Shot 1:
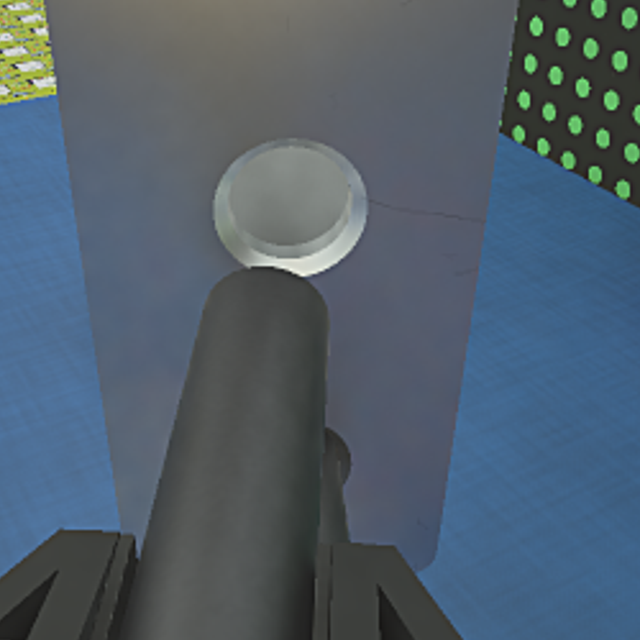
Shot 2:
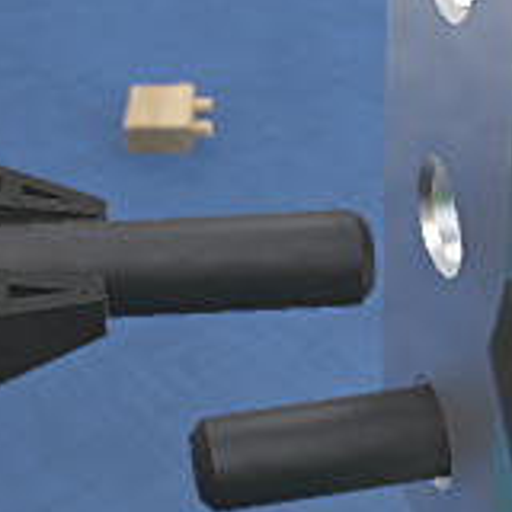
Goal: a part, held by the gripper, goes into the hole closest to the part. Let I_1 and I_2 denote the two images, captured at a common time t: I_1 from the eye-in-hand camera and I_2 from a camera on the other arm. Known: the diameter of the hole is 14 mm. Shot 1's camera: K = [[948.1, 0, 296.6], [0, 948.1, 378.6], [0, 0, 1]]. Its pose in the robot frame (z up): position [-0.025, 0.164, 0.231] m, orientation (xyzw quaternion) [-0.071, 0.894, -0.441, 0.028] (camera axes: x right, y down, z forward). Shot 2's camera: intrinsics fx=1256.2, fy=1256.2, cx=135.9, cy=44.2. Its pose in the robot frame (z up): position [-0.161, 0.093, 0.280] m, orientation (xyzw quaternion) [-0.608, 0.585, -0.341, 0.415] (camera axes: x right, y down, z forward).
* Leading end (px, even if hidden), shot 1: (267, 311)
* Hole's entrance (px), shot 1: (290, 211)
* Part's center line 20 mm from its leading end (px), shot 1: (249, 428)
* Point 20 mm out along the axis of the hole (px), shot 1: (303, 310)
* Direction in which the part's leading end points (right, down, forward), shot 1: [0.06, -0.59, 0.81]
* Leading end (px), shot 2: (369, 256)
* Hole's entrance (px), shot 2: (438, 215)
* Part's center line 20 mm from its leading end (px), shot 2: (229, 263)
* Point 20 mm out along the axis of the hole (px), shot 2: (297, 235)
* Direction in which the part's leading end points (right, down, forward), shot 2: [1.00, -0.05, -0.01]
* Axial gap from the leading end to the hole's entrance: 8.9 mm
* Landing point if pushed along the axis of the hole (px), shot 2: (429, 248)
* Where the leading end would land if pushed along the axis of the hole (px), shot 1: (264, 269)
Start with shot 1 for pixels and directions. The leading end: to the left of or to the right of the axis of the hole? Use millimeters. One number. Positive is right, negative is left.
-3.6
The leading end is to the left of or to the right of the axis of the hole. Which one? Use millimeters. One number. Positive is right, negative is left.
-3.6
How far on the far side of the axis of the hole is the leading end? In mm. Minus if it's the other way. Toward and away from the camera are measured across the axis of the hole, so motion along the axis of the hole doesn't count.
7.1
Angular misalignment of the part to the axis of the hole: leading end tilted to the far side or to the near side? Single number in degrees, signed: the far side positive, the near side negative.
2
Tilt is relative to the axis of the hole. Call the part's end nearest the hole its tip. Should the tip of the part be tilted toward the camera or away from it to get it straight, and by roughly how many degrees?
Toward the camera, 2°
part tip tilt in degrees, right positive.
7
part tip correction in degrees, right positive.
-7
